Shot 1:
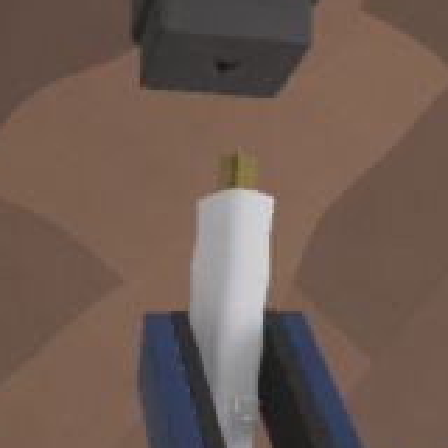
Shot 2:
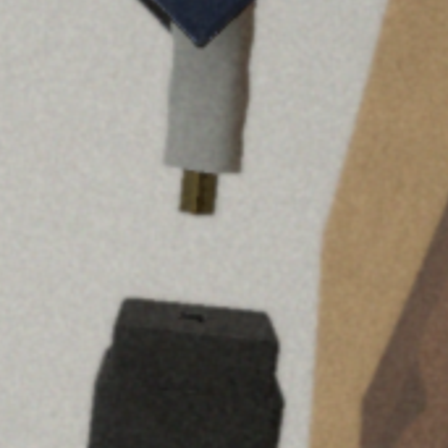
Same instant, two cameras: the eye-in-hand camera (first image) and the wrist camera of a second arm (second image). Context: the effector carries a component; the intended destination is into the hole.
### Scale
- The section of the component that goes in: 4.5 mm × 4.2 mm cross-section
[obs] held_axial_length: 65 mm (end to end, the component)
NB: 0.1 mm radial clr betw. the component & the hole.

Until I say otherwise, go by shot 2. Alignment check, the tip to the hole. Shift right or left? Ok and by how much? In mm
1.3 mm right
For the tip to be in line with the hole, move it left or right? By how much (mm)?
1.3 mm right
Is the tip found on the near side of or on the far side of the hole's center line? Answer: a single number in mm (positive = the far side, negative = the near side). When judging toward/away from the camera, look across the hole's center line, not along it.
1.7
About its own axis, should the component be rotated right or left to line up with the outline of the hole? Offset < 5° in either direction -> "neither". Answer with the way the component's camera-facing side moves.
Right
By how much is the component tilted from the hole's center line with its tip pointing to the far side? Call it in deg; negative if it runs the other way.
4
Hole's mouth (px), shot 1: x=222, y=67
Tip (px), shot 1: x=238, y=157
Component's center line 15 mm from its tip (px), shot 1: x=229, y=278
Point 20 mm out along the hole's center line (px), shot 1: x=221, y=221
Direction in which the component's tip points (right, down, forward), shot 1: [0.12, -0.93, 0.35]
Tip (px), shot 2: x=197, y=213
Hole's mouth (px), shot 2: x=196, y=317
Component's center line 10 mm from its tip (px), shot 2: x=205, y=130
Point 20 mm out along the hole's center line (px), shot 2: x=214, y=150
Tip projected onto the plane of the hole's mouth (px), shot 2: x=186, y=313
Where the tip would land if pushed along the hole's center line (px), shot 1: x=238, y=64
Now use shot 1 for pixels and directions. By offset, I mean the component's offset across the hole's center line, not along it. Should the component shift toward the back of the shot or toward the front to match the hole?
Toward the back
